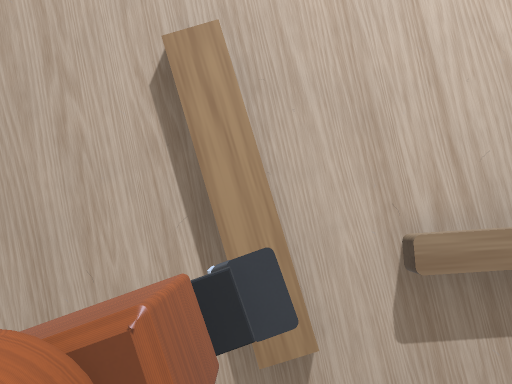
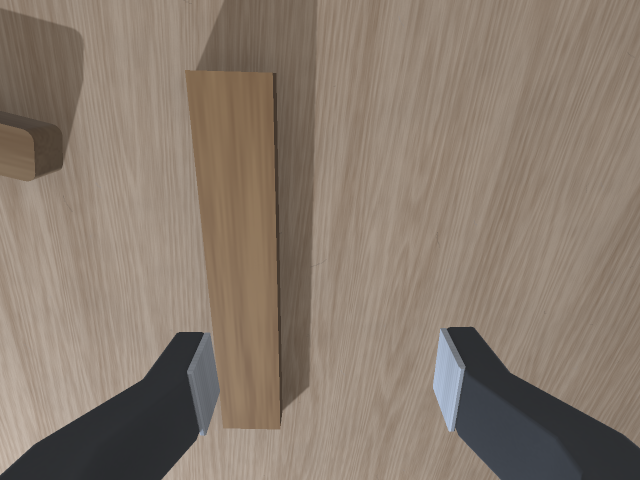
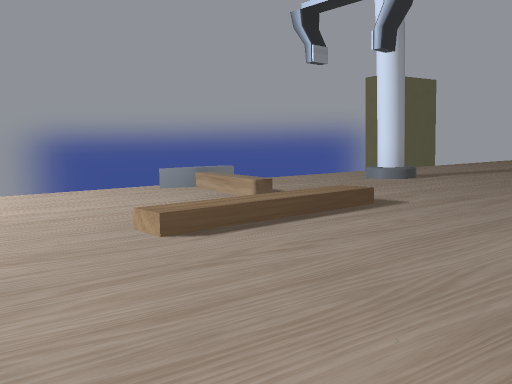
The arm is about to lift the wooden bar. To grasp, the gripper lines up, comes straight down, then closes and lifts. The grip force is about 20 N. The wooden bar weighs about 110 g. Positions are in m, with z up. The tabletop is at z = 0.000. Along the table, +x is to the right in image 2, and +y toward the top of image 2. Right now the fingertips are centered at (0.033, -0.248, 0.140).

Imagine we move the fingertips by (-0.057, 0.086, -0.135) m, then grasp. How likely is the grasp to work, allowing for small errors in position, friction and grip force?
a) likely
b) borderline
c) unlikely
c

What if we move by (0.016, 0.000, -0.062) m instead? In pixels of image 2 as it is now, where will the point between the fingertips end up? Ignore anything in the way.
(359, 261)

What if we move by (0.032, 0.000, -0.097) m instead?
(385, 230)

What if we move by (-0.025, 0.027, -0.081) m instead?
(268, 187)

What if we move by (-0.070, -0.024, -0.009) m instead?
(112, 400)

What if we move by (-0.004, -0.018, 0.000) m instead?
(313, 408)

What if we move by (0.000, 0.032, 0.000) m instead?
(326, 258)

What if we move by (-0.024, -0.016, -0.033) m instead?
(259, 333)

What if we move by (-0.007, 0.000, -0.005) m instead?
(301, 348)
